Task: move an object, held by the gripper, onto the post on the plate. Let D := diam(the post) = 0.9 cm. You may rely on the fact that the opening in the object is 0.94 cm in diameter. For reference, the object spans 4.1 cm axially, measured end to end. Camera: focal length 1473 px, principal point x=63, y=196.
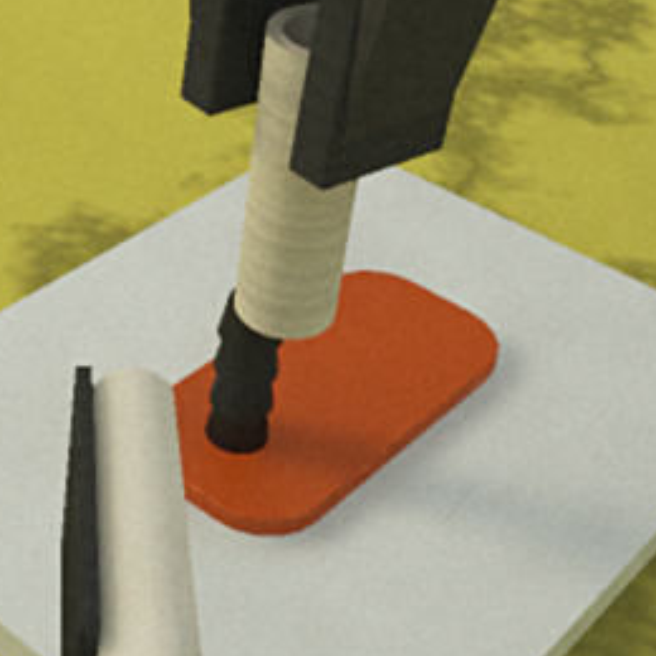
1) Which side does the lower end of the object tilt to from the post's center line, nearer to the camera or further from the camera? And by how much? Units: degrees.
further, 3 degrees
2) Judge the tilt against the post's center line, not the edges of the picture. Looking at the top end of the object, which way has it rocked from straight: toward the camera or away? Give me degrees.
Toward the camera, 3°
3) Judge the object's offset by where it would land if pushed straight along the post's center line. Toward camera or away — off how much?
3 mm toward the camera.
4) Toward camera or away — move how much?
3 mm away from the camera.
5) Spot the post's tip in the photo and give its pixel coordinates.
x=255, y=299
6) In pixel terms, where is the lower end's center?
x=284, y=307
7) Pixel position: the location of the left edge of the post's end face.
x=228, y=295
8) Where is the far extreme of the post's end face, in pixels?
x=257, y=284
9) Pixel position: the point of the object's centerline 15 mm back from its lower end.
x=297, y=214
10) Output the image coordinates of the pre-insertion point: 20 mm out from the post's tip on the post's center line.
x=273, y=171
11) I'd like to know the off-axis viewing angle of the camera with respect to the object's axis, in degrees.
50 degrees
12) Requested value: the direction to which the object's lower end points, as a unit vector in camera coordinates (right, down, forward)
[-0.02, 0.81, 0.59]
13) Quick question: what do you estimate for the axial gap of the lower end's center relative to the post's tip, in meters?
0.002 m
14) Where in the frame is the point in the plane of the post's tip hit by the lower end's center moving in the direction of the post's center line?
x=282, y=320
